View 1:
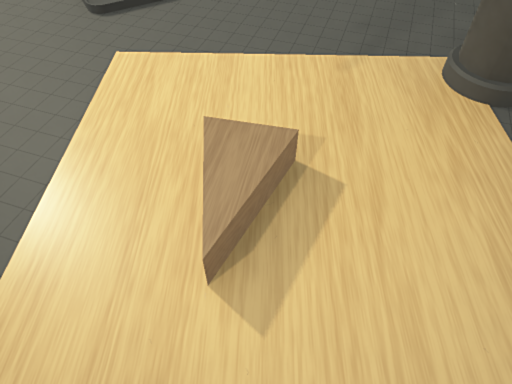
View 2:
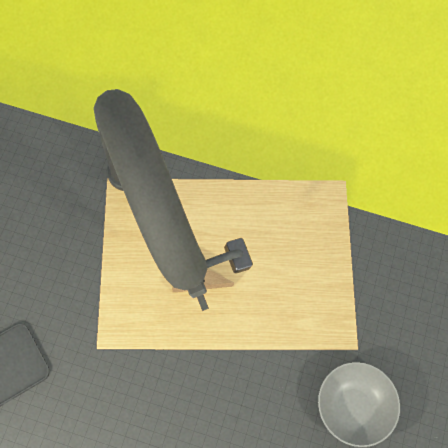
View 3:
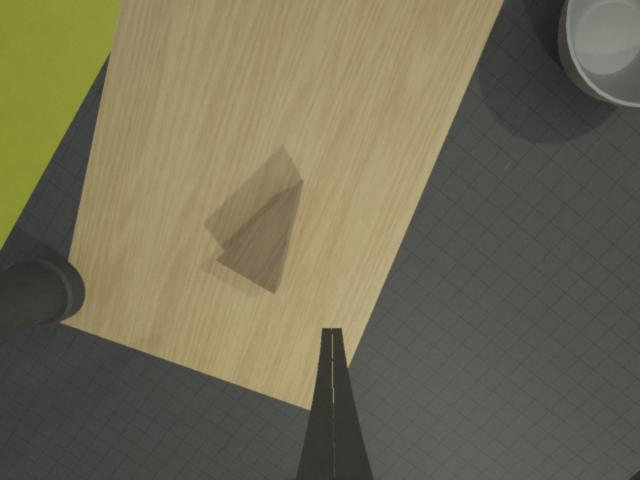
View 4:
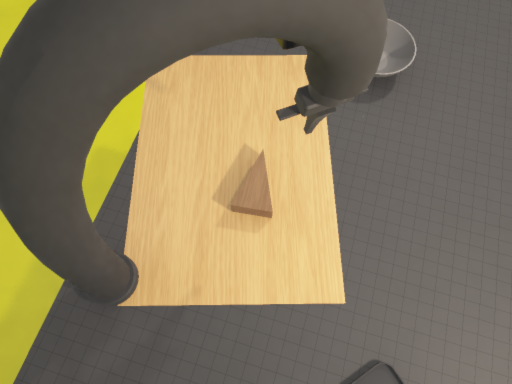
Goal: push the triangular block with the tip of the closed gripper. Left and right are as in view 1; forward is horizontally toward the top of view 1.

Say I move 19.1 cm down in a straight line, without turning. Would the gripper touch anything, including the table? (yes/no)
no
